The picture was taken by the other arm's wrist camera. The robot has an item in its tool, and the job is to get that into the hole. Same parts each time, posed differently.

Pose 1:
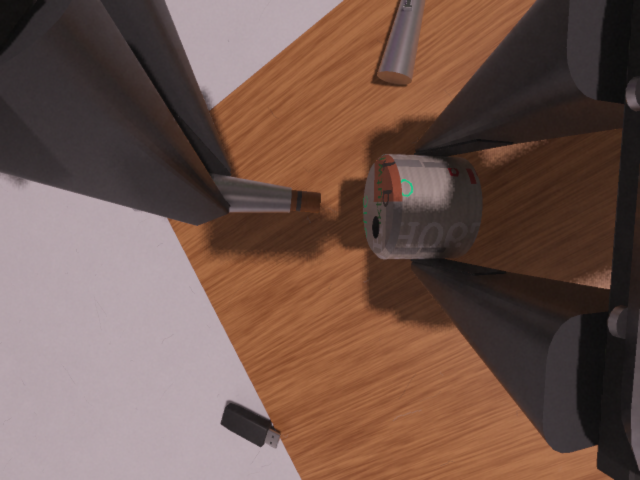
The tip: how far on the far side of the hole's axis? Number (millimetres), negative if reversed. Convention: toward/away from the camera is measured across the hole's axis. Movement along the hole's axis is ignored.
4.4
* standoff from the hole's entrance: 17.5 mm

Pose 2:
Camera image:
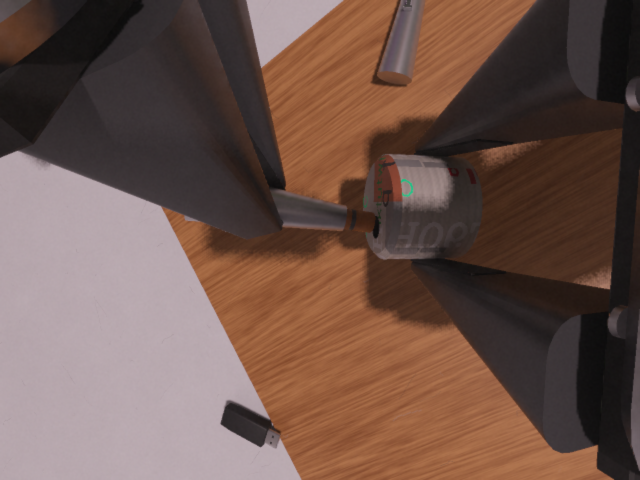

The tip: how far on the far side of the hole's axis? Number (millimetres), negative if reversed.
-0.8
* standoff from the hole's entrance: 1.5 mm

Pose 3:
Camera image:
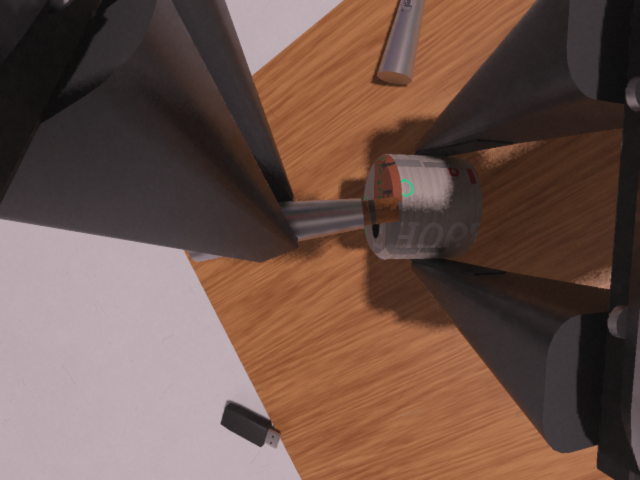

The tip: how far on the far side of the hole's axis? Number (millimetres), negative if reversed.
-20.9
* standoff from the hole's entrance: 1.0 mm

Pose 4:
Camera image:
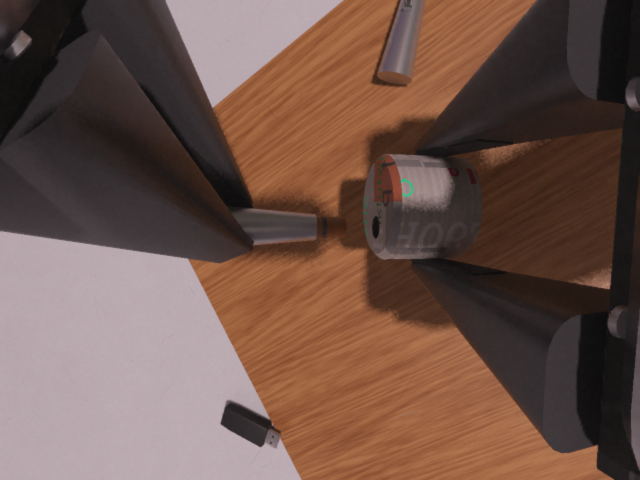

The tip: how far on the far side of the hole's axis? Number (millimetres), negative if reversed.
0.0
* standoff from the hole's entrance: 10.4 mm

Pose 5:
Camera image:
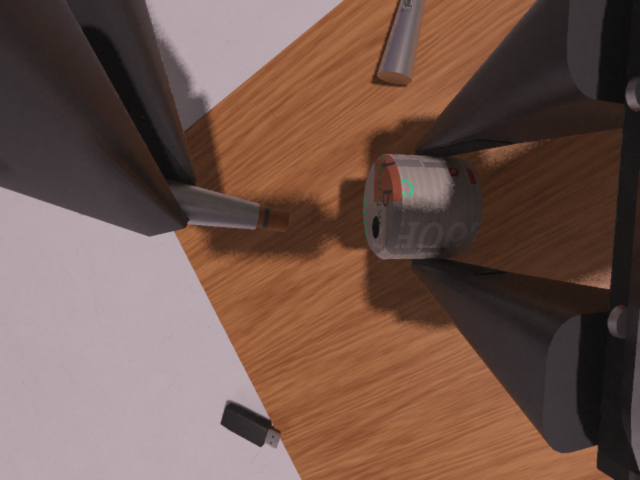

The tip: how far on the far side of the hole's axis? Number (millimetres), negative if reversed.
1.5
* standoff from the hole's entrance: 28.4 mm

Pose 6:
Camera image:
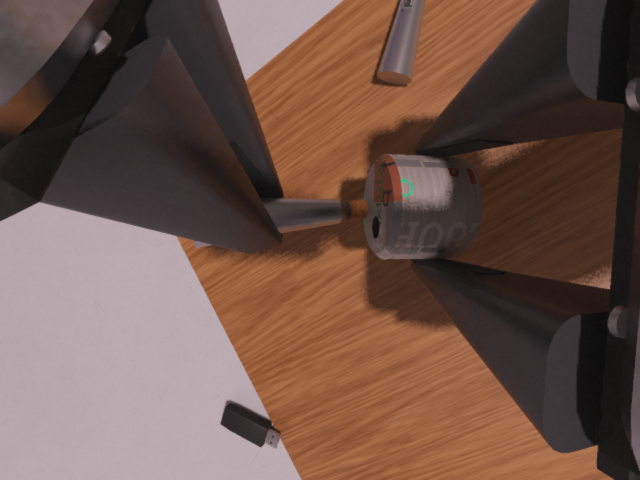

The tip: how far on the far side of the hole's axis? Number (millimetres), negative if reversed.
8.9
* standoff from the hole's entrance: 1.1 mm
